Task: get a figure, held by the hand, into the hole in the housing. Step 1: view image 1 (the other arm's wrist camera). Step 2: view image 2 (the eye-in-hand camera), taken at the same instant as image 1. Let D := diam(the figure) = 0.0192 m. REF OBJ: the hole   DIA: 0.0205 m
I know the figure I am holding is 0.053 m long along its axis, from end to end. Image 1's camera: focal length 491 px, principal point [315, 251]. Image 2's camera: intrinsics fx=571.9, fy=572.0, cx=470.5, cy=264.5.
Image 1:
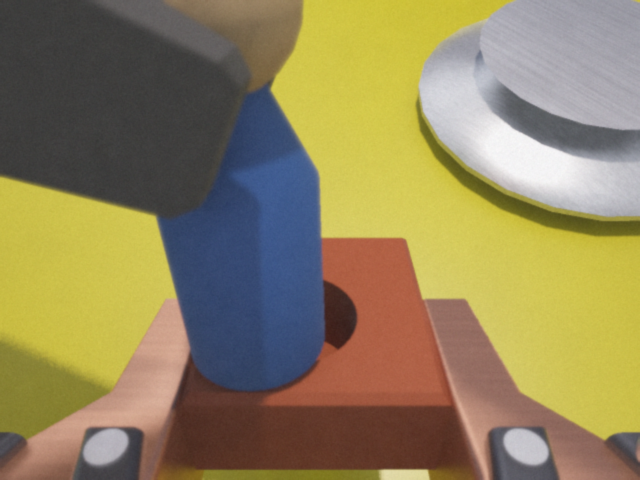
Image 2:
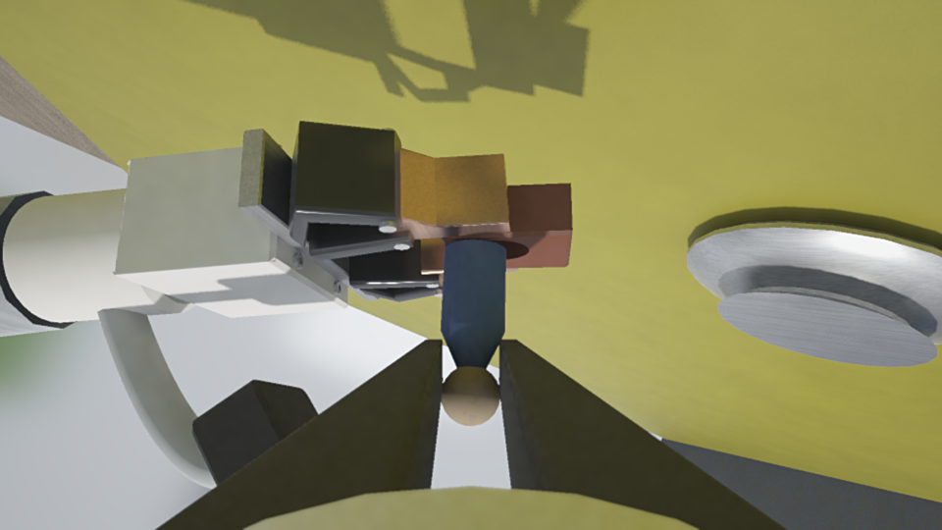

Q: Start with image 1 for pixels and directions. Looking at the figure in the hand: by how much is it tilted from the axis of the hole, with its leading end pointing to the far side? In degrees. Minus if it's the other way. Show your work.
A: Leading end at [258, 339]
30 mm back along its center line: [231, 145]
If it were straight, that would be at [240, 143]
The difference has a component of 1.1 px to the near side
At about 3.57 px/mm, that's 1.1 / 3.57 = 0.3 mm
Its rear end leans asin(0.3 / 30) = 1° that way, so its leading end points to the far side
Final answer: 1

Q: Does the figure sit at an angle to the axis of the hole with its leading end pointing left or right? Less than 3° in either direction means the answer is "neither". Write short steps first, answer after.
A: Leading end at [258, 339]
30 mm back along its center line: [231, 145]
If it were straight, that would be at [240, 143]
The difference has a component of 9.3 px left
At about 9.2 px/mm, that's 9.3 / 9.2 = 1.0 mm
Its rear end leans asin(1.0 / 30) = 2° that way, so its leading end points right
Final answer: neither

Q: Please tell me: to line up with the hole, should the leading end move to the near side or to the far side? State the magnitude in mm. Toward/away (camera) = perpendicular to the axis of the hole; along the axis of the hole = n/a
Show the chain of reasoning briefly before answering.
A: Image 1: leading end at [258, 339], hole at [291, 314]
Image 2: leading end at [475, 249], hole at [496, 250]
Let g be the gap along the axis, d the offset away from image 1's camera, and s the offset to the right in image 1
s ≈ -5.2 mm
In image 1 it looks -3.3 mm out along the axis: 0.74 g + 0.67 d + 0.03 s = -3.3
In image 2 it looks -6.6 mm across the axis (right is positive): 0.98 d + 0.2 s = -6.6
Solving: g = 0.9 mm, d = -5.7 mm
Final answer: Far side, 5.7 mm
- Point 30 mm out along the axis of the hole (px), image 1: [285, 130]
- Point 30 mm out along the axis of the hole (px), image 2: [496, 345]
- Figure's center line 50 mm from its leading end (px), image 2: [469, 416]
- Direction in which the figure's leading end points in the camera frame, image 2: [0.03, -0.95, 0.31]
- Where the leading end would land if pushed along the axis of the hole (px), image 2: [475, 246]
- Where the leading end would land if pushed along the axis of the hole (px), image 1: [259, 343]
